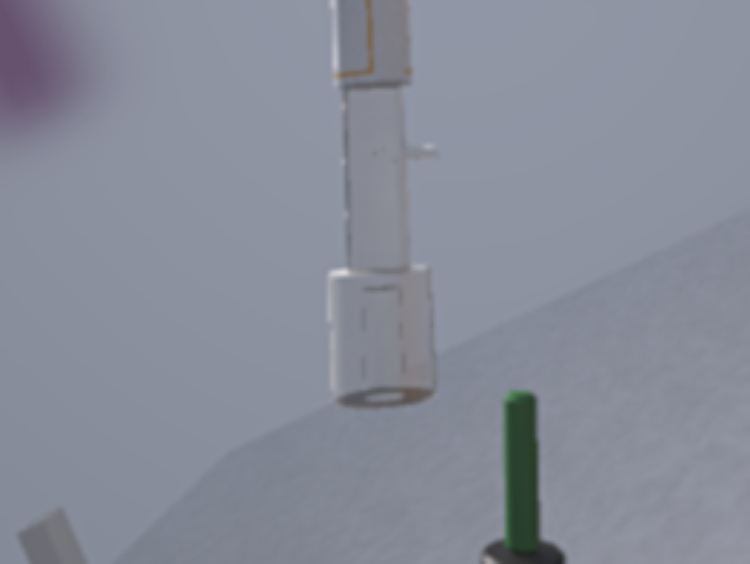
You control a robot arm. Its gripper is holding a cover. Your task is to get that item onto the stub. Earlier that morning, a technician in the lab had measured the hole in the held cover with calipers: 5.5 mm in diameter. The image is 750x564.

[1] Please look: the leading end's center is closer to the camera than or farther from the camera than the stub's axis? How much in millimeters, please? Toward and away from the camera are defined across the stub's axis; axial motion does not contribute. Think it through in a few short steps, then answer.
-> Leading end at (384, 397), stub at (519, 392)
Gap along the axis ≈ 1.3 mm
Pushed straight on, it lands at (384, 407)
Its miss has a component of 15.7 px closer to the camera
Scale that way ≈ 1.55 px/mm
Offset = 15.7 / 1.55 = 10.1 mm
Answer: closer, 10.1 mm
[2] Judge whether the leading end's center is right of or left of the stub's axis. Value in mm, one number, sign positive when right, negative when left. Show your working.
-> Leading end at (384, 397), stub at (519, 392)
Gap along the axis ≈ 1.3 mm
Pushed straight on, it lands at (384, 407)
Its miss has a component of 135.3 px left
Scale that way ≈ 6.96 px/mm
Offset = 135.3 / 6.96 = 19.4 mm
Answer: -19.4
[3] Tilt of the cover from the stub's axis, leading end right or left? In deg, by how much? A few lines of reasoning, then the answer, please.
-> Leading end at (384, 397)
50 mm back along its center line: (371, 40)
If it were straight, that would be at (391, 38)
The difference has a component of 19.5 px left
At about 6.49 px/mm, that's 19.5 / 6.49 = 3.0 mm
Its rear end leans asin(3.0 / 50) = 3° that way, so its leading end points right
Answer: right, 3 deg
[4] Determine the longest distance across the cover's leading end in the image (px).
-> 105 px
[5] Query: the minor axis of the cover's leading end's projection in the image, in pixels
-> 21 px
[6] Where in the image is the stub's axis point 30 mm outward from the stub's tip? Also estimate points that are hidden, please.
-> (516, 183)
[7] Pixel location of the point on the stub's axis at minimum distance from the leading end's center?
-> (519, 382)
